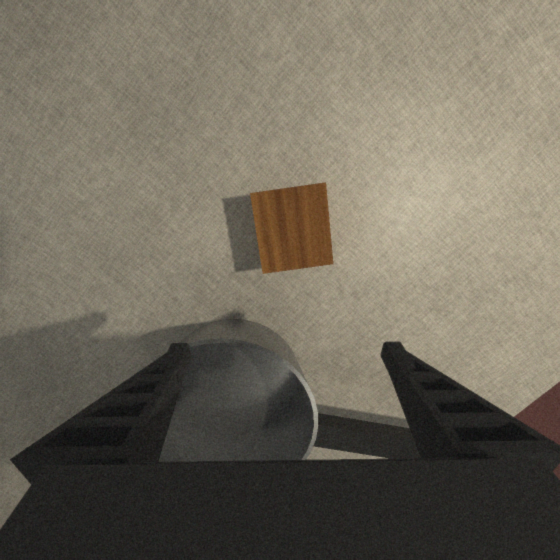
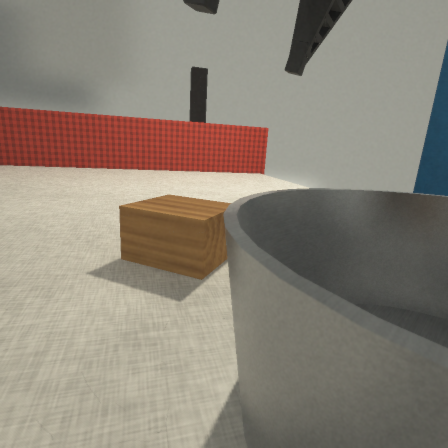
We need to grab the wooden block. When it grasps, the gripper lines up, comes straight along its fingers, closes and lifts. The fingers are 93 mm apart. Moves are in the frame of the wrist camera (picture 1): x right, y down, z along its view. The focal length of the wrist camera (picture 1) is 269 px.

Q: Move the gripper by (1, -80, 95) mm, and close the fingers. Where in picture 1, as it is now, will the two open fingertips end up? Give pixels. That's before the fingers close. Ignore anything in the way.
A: (228, 225) and (339, 225)

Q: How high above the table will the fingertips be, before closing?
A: 14 mm

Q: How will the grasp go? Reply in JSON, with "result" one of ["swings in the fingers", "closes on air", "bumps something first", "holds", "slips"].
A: {"result": "holds"}

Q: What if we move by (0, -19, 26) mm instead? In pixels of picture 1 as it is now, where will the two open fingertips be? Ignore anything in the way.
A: (205, 305) and (364, 304)

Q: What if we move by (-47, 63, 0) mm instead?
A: (92, 480) and (284, 478)

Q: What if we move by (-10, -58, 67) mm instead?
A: (207, 248) and (333, 247)

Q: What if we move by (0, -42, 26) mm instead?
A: (205, 266) and (364, 266)
